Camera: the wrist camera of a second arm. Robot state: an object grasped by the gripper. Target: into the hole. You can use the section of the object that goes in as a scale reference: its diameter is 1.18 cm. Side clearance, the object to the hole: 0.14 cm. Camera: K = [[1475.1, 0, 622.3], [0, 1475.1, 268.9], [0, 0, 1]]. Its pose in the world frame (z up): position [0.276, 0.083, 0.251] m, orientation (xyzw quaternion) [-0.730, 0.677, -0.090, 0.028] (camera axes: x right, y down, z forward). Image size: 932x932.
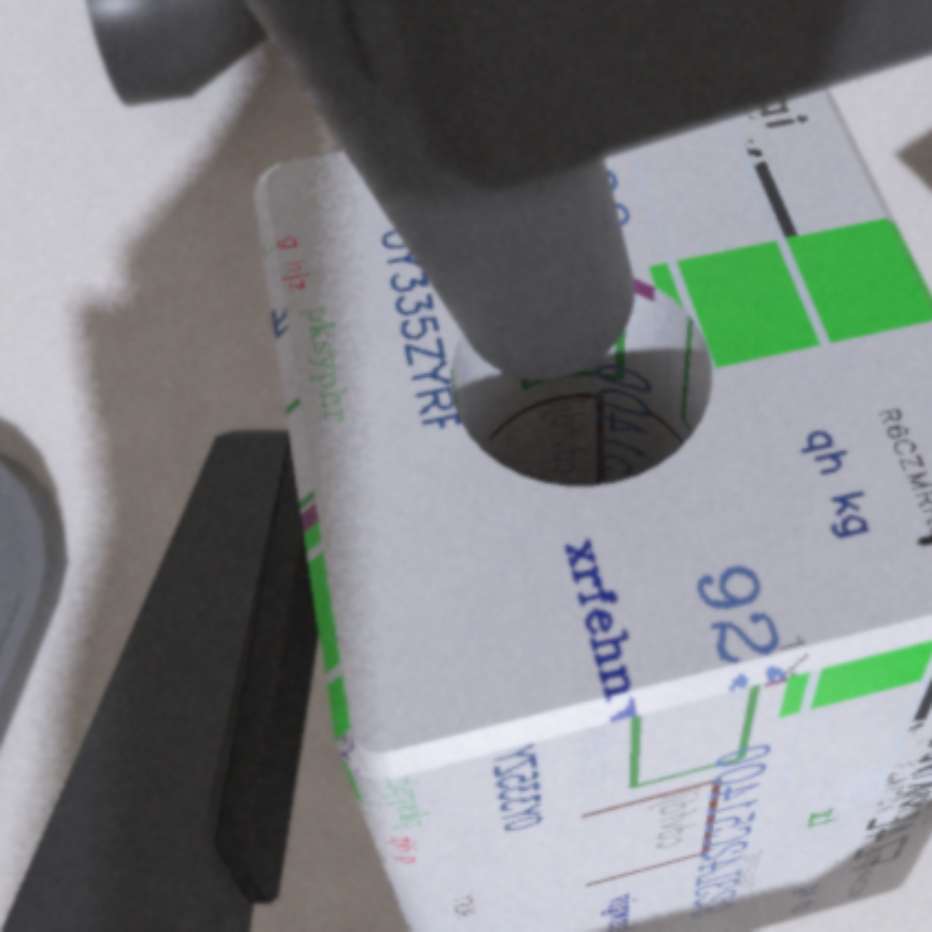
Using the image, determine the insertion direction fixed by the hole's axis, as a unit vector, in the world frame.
[-0.47, -0.11, -0.87]
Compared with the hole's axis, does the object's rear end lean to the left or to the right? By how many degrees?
left, 9°
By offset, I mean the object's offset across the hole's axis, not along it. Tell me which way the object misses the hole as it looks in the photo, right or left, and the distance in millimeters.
Left, 1.7 millimeters
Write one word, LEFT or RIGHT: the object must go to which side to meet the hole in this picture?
RIGHT
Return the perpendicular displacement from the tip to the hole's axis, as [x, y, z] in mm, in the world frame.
[-0.2, -1.8, 0.3]
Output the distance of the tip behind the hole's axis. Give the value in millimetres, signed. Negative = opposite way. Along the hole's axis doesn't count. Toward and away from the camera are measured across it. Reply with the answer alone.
+0.5
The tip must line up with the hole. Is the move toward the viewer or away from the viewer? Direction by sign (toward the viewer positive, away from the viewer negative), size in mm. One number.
+0.5
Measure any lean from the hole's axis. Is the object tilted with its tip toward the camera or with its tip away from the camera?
It's tilted 11° with its tip away from the camera.
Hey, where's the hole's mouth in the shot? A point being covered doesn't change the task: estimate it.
(581, 372)
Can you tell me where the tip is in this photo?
(546, 296)
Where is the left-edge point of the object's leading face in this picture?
(458, 306)
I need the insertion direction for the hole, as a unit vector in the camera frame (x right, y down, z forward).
[-0.01, 0.62, 0.79]
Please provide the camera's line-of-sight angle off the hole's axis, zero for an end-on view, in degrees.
34°
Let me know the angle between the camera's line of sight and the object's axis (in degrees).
28°
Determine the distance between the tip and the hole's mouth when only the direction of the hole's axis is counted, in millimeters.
6.5 mm
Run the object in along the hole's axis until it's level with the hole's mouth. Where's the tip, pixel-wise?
(550, 366)
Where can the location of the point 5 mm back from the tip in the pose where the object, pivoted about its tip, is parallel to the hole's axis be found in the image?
(543, 236)
